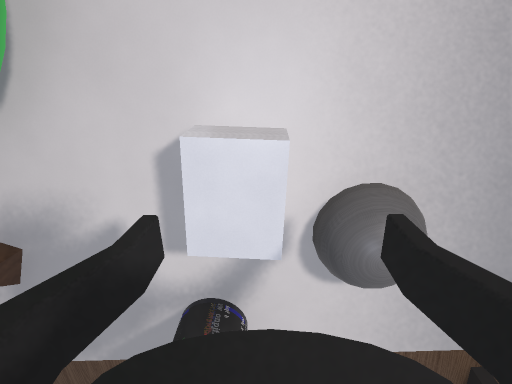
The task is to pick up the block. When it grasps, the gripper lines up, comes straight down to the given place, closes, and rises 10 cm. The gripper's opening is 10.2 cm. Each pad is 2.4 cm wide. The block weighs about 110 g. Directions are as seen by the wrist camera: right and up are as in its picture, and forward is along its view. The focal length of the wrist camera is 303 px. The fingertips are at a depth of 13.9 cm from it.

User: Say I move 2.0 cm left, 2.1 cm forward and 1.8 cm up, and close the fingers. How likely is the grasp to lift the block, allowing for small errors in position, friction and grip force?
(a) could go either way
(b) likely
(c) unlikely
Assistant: a
